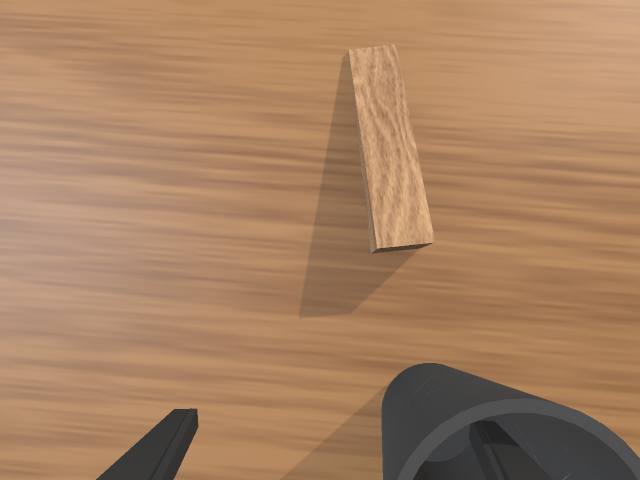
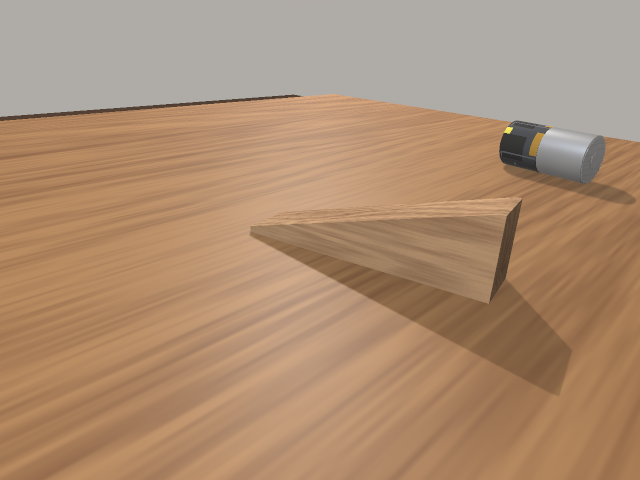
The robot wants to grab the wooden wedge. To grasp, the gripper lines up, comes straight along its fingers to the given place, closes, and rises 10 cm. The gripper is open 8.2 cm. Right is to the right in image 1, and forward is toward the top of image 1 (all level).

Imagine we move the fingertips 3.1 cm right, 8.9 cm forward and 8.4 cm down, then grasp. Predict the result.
It's held firmly, and lifts cleanly.

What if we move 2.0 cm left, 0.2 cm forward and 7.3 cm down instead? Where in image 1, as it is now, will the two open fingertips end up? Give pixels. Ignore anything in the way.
(203, 364) and (377, 371)

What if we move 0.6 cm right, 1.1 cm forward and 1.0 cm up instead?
(208, 386) and (500, 397)

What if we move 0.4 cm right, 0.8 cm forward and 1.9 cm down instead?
(225, 378) and (462, 387)

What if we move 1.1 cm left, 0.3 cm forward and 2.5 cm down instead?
(190, 388) and (416, 396)
